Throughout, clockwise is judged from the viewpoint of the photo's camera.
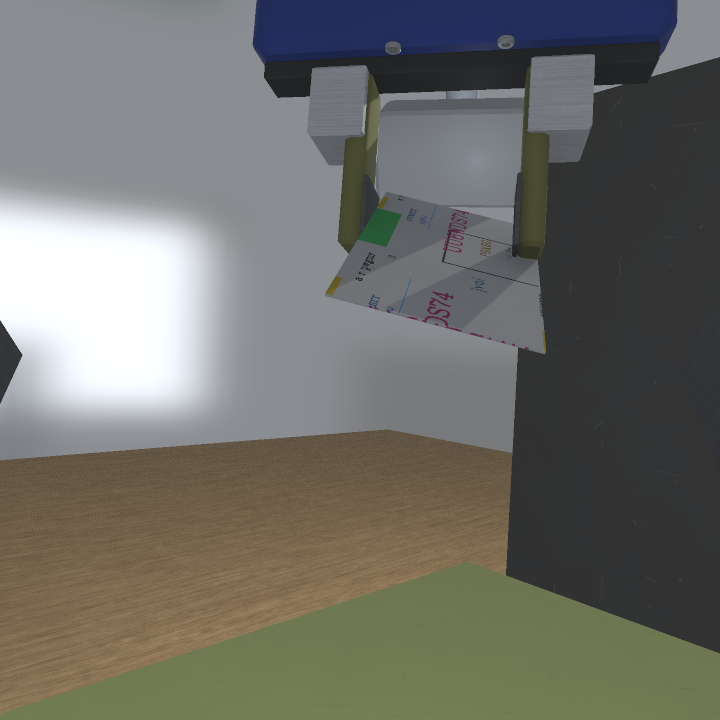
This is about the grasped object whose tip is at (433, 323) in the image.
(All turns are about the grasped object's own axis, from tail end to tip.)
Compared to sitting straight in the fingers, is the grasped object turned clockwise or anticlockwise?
Clockwise
